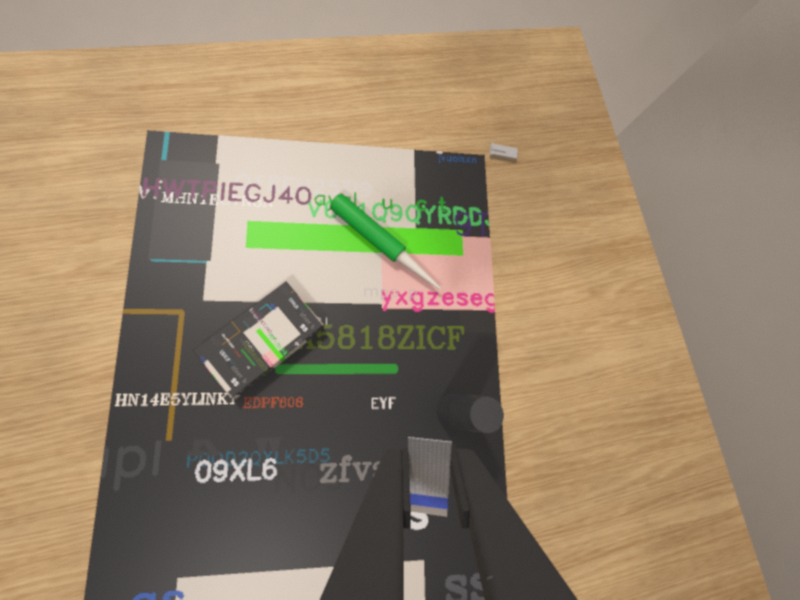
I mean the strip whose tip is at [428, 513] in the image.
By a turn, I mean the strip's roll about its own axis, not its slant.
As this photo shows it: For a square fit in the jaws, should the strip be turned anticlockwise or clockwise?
anticlockwise
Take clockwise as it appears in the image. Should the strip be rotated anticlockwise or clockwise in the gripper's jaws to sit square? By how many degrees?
9° anticlockwise
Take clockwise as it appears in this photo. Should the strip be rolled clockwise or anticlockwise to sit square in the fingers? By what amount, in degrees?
9° anticlockwise
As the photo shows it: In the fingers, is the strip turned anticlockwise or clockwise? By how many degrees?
9° clockwise
